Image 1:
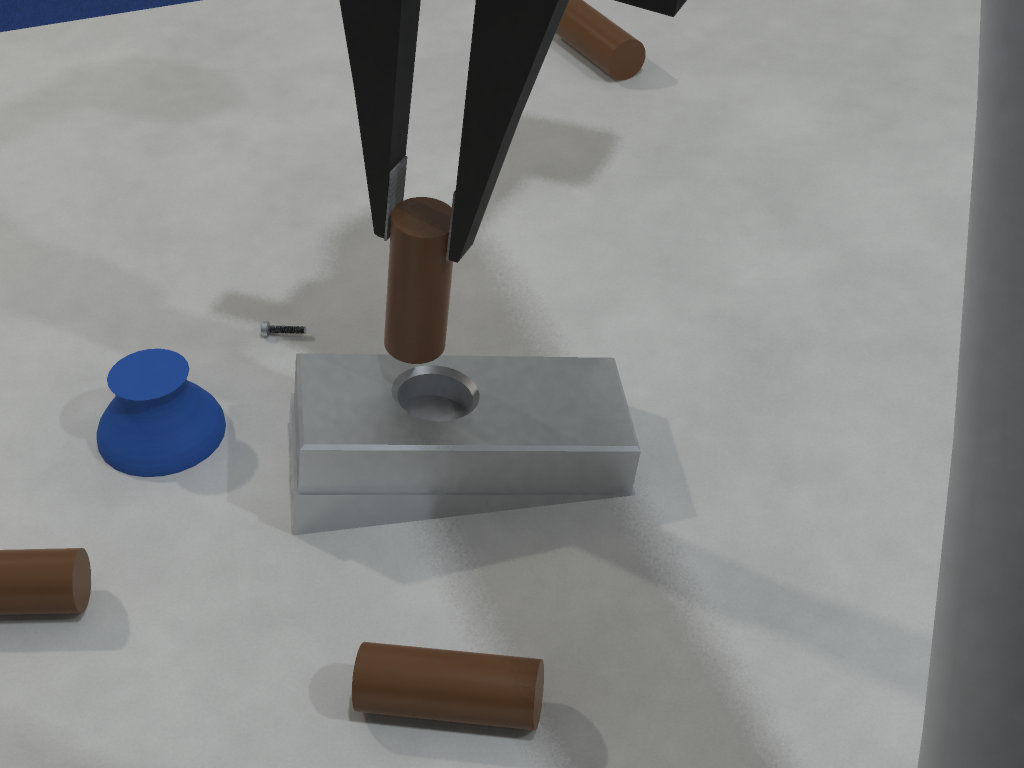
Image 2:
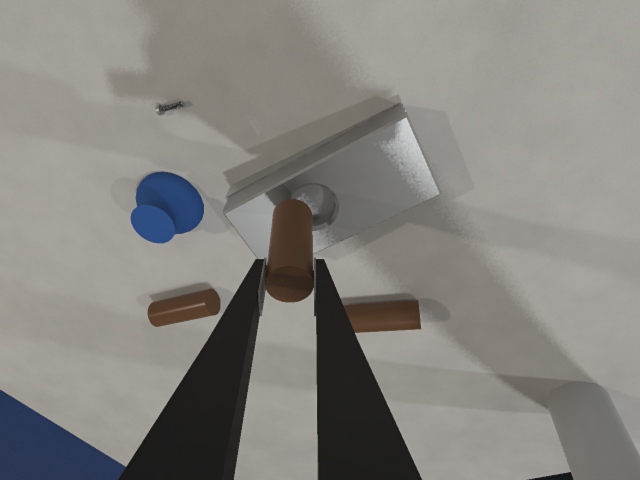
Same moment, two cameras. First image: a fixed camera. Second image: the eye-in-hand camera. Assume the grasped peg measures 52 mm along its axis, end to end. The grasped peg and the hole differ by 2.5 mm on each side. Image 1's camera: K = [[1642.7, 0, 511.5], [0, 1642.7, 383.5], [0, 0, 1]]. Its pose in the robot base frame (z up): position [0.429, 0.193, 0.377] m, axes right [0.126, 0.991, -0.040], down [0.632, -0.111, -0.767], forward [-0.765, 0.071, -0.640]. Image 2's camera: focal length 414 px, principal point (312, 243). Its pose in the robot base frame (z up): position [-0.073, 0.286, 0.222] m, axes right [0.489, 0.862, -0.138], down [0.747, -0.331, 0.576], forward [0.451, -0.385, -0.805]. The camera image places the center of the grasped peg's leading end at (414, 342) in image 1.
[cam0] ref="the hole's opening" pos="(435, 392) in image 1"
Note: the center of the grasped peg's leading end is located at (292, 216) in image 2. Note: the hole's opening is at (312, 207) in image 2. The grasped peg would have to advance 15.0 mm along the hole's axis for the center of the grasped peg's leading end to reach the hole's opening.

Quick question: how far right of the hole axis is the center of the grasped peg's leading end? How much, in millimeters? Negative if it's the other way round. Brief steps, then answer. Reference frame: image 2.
Leading end at (292, 216), hole at (312, 207)
Gap along the axis ≈ 15.0 mm
Pushed straight in, it lands at (293, 203)
Its miss has a component of 19.0 px left
Scale that way ≈ 1.85 px/mm
Offset = 19.0 / 1.85 = 10.3 mm
So: -10.3
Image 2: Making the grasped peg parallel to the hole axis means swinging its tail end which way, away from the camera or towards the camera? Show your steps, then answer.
If it were straight, the grasped peg would be seen about 27° from end-on
It's seen about 33° from end-on
Its tail end leans 33 - 27 = 6° away from the camera, so its leading end points towards the camera
So: towards
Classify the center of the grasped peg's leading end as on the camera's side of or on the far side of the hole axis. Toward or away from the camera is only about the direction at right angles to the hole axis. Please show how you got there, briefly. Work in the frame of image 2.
Image 2: leading end at (292, 216), hole at (312, 207)
Image 1: leading end at (414, 342), hole at (435, 392)
Let g be the gap along the axis, d the offset away from image 2's camera, and s the offset to the right in image 2
s ≈ -10.3 mm
In image 2 it looks 4.2 mm out along the axis: 0.44 g + 0.9 d + 0.05 s = 4.2
In image 1 it looks 15.4 mm out along the axis: 0.78 g - 0.58 d - 0.25 s = 15.4
Solving: g = 14.9 mm, d = -2.1 mm
So: camera's side
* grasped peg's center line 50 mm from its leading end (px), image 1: (423, 222)
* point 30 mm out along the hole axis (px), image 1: (444, 319)
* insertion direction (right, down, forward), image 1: [-0.12, 0.77, 0.62]
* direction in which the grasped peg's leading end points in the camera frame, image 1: [-0.10, 0.72, 0.69]
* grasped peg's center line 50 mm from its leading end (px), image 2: (289, 281)
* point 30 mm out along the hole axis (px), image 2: (312, 235)
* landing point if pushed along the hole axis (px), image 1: (411, 378)
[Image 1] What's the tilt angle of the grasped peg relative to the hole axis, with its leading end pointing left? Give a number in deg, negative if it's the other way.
-1
